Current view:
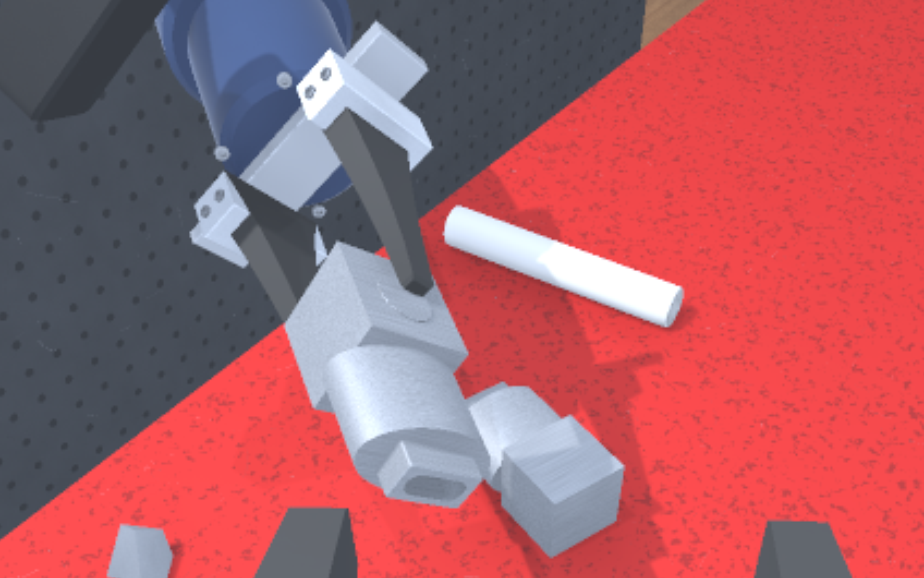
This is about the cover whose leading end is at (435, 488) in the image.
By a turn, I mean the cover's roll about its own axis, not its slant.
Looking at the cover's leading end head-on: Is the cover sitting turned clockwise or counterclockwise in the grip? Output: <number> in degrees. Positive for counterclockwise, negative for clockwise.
11
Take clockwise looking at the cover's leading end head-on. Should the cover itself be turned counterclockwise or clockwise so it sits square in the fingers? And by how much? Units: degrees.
11° clockwise
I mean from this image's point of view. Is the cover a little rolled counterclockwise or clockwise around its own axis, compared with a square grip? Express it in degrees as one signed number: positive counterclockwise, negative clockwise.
11
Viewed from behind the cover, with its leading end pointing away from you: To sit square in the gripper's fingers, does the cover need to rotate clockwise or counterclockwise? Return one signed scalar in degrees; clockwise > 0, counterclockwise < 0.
-11
